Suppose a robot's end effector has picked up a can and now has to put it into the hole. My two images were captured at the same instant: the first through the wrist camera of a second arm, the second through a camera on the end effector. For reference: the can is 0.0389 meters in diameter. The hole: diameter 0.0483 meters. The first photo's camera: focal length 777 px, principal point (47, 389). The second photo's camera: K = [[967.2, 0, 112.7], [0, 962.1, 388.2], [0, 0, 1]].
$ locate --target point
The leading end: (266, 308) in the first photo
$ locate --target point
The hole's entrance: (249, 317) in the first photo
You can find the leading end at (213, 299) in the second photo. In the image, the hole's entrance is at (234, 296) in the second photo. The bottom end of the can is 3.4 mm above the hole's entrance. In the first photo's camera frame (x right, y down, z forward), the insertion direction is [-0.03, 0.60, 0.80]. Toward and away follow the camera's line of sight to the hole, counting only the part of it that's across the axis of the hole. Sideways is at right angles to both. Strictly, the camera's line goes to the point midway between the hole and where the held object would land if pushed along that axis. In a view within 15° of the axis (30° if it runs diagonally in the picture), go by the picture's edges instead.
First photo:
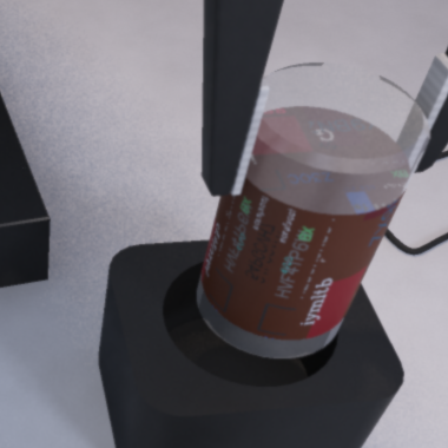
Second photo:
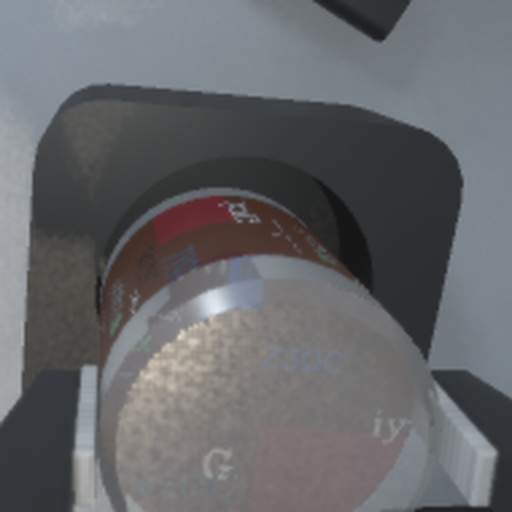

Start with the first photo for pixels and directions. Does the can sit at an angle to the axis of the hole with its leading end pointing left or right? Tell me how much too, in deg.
0°
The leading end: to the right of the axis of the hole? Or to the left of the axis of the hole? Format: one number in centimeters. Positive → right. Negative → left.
0.34
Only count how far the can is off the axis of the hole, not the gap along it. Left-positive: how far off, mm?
-3.4 mm
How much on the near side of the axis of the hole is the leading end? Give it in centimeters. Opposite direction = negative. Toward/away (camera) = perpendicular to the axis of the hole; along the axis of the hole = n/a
-0.19
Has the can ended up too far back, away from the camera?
Yes
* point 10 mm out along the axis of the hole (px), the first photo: (258, 292)
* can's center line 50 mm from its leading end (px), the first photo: (321, 154)
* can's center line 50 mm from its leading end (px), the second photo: (256, 411)
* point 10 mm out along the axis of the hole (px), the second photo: (241, 312)
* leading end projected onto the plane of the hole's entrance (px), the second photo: (212, 294)
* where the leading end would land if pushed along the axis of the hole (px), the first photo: (263, 316)
